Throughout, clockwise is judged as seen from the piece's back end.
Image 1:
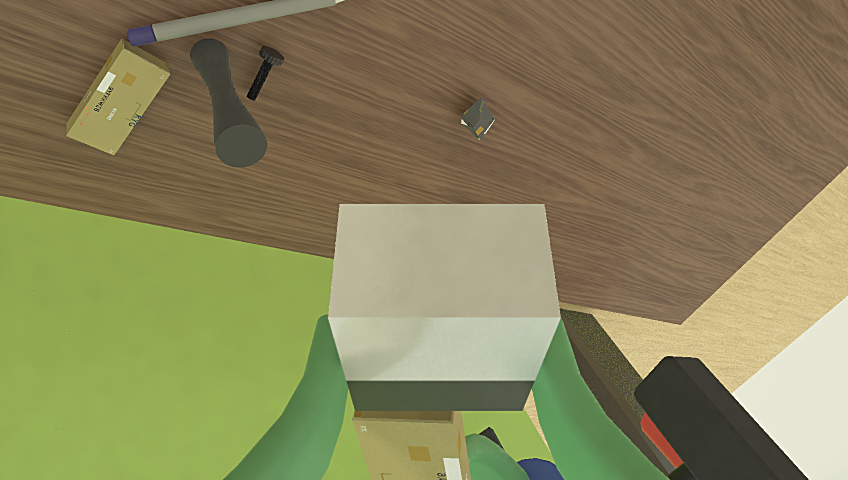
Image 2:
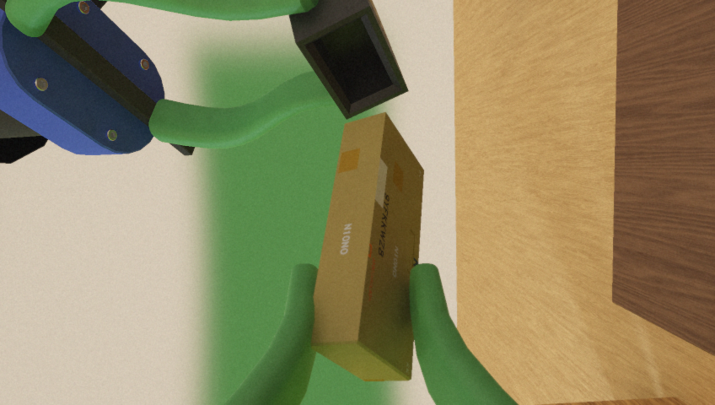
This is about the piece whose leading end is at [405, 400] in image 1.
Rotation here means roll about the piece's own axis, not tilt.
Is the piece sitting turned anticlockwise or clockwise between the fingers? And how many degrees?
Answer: Anticlockwise, 29.1°
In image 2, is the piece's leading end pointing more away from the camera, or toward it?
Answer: Away
